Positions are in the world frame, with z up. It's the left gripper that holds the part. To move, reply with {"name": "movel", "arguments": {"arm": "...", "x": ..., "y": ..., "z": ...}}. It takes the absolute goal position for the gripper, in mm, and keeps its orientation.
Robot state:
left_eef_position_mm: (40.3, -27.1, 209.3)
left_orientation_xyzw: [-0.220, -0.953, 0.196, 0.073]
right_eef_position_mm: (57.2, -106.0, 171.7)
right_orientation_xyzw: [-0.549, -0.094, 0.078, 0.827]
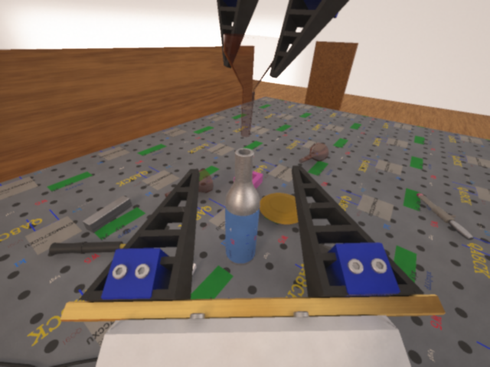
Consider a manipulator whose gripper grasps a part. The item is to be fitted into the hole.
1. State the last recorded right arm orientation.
[-0.549, -0.094, 0.078, 0.827]
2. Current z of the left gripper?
209.3
